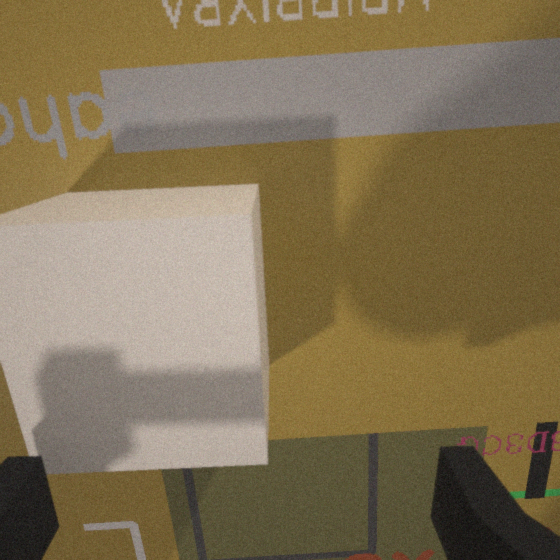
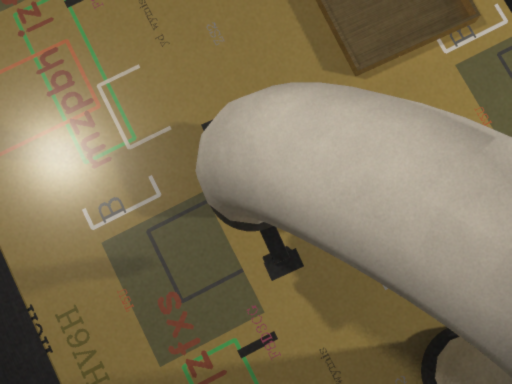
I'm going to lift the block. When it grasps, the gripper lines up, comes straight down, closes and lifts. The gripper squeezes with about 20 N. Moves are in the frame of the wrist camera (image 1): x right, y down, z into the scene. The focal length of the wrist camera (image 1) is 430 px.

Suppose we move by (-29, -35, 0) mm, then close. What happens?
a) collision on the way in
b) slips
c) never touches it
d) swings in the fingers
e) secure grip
e
